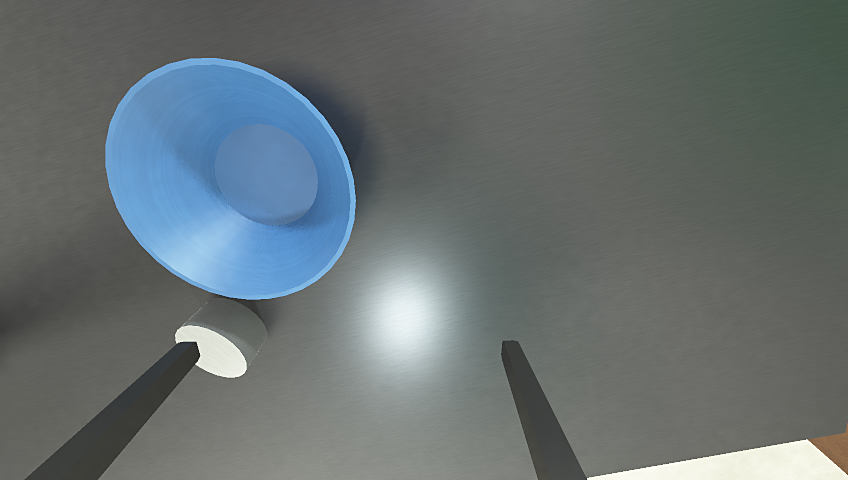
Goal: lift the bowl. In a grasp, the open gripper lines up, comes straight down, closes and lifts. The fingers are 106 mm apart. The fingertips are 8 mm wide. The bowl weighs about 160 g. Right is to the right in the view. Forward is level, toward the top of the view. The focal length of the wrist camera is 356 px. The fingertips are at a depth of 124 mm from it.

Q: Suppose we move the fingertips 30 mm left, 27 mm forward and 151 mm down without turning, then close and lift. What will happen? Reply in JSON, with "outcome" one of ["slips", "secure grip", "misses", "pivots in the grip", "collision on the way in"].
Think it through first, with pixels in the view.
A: Open fingertips: [270, 180] and [419, 180]
Their height above the table: 33 mm
Way in: clear.
The fingers overlap it by 25 mm from their tips.
Width at the pads: 19 mm
Once gripped, the pads press on it about 20° from head-on.
Weight: about 160 g
Center of mass: [255, 183], 71 mm horizontally from the middle of where it's gripped
That's more twist than the pads can resist.
Answer: {"outcome": "pivots in the grip"}

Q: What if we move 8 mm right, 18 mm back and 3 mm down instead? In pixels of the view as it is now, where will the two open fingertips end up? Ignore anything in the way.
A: [235, 382] and [518, 380]

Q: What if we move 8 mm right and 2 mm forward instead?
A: [220, 344] and [524, 343]

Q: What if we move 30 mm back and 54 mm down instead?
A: [272, 328] and [475, 327]

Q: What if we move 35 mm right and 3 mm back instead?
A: [300, 356] and [600, 355]

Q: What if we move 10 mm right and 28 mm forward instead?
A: [207, 276] and [538, 275]

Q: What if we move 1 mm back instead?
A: [199, 350] and [501, 349]
